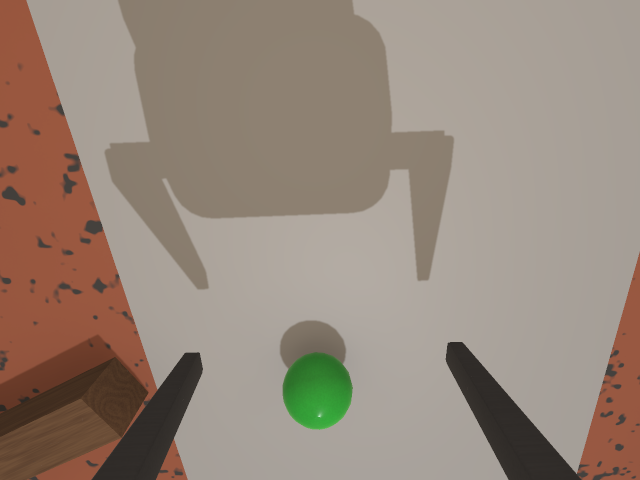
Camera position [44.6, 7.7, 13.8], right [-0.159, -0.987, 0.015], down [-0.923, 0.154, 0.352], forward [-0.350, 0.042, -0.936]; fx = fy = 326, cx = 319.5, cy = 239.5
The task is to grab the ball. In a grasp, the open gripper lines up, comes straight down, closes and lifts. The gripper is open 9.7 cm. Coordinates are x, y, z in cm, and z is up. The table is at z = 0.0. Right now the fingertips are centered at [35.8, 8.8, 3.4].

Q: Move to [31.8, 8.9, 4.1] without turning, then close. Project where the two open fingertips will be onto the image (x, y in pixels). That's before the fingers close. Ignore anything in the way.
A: [220, 449] and [451, 440]

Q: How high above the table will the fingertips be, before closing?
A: 4.1 cm

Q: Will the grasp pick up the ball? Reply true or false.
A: false

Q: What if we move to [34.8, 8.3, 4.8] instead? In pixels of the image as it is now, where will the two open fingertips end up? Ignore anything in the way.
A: [210, 409] and [475, 399]

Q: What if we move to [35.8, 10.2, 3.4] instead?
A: [166, 365] and [410, 356]

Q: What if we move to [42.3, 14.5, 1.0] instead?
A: [35, 211] and [276, 201]

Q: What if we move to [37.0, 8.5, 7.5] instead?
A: [149, 435] and [517, 420]

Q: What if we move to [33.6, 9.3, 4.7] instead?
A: [194, 432] and [448, 422]

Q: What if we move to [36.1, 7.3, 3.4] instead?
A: [237, 351] and [485, 341]
